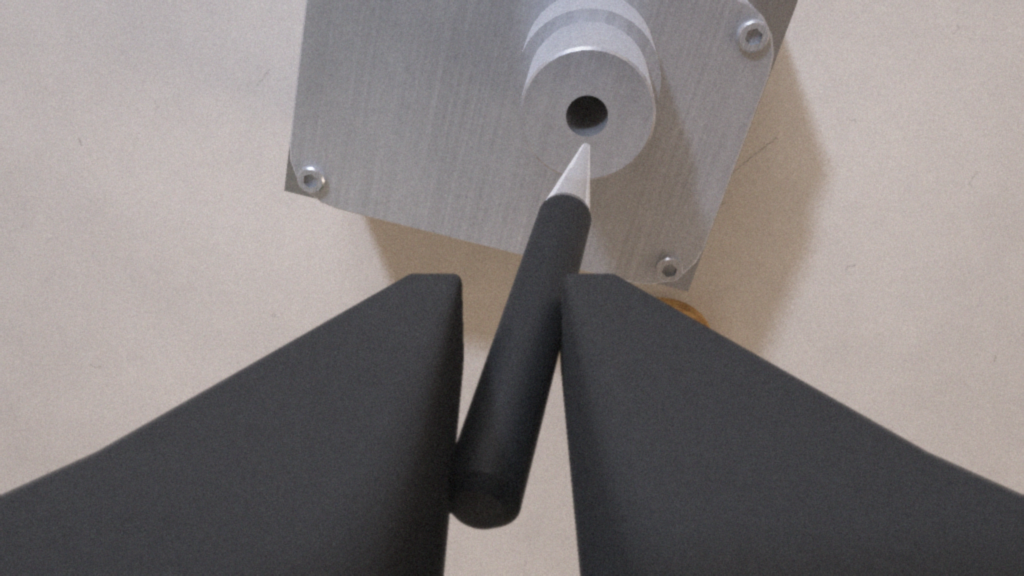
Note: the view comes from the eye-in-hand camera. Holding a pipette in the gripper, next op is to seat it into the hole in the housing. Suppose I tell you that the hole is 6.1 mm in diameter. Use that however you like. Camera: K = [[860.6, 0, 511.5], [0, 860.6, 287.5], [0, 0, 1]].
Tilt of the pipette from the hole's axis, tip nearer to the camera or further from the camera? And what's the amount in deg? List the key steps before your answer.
Tip at (585, 146)
50 mm back along its center line: (510, 398)
If it were straight, that would be at (580, 343)
The difference has a component of 61.9 px further from the camera
At about 10.31 px/mm, that's 61.9 / 10.31 = 6.0 mm
Its tail end leans asin(6.0 / 50) = 7° that way, so its tip points nearer to the camera
So: 7° nearer

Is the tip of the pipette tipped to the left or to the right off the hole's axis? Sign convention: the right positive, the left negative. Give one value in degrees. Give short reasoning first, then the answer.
Tip at (585, 146)
50 mm back along its center line: (510, 398)
If it were straight, that would be at (580, 343)
The difference has a component of 69.6 px to the left
At about 12.22 px/mm, that's 69.6 / 12.22 = 5.7 mm
Its tail end leans asin(5.7 / 50) = 7° that way, so its tip points to the right
So: 7

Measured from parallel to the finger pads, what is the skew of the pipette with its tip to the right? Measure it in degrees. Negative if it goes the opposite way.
11

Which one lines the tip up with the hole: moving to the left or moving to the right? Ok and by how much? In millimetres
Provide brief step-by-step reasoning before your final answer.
Tip at (585, 146), hole at (587, 116)
Gap along the axis ≈ 12.4 mm
Pushed straight in, it lands at (586, 119)
Its miss has a component of 0.2 px to the left
Scale that way ≈ 6.98 px/mm
Offset = 0.2 / 6.98 = 0.0 mm
So: 0.0 mm

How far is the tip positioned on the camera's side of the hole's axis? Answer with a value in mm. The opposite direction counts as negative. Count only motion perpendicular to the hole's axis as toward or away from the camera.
-0.5
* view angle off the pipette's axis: 26°
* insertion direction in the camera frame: [0.09, -0.46, 0.88]
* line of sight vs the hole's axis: 16°
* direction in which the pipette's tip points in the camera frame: [0.20, -0.56, 0.81]
